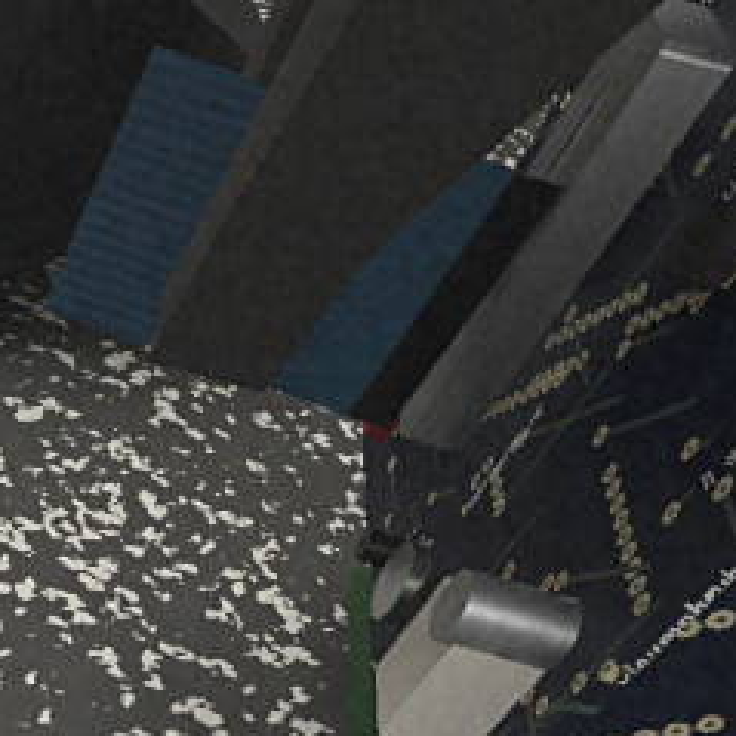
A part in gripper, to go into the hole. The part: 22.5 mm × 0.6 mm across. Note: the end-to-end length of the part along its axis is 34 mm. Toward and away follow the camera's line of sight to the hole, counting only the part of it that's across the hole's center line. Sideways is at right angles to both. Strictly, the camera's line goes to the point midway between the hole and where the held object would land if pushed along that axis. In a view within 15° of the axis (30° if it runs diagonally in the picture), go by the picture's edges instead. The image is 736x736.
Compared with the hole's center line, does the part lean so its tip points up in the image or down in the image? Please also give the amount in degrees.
Down, 3 deg
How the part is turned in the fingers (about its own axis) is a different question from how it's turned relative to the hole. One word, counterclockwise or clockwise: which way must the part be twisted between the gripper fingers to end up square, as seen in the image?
clockwise
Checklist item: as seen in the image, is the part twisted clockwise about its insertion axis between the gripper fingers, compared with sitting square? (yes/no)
No
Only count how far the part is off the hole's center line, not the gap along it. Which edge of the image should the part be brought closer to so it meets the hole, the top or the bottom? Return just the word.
top
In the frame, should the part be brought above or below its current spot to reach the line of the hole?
Above
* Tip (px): [468, 318]
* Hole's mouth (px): [510, 237]
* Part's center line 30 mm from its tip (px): [140, 204]
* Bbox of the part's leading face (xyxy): [389, 190, 560, 426]
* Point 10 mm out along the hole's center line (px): [394, 206]
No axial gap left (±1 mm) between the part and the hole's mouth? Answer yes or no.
Yes
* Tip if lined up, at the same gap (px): [499, 234]
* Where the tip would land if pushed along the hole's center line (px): [478, 321]
